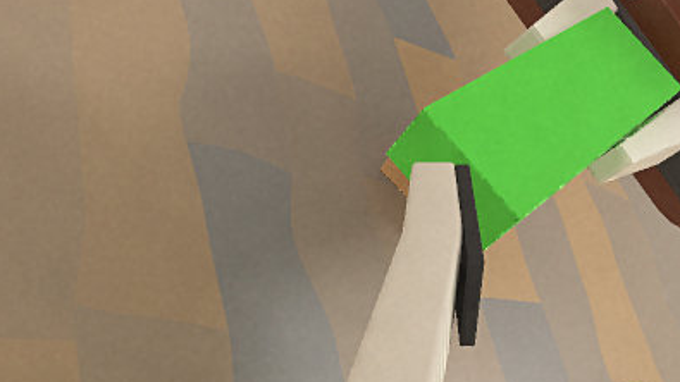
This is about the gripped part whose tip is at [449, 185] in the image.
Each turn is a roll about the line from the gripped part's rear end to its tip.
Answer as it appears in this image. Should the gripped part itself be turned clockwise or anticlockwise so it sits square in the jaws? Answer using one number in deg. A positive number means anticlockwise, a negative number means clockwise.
-6.2
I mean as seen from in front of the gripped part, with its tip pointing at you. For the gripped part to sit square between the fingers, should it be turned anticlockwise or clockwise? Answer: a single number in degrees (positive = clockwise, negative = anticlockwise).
+6.2
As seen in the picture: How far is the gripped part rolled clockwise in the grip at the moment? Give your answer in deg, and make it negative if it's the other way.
-6.2
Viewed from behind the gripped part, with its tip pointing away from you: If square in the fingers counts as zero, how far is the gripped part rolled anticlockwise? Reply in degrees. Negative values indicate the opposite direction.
-6.2
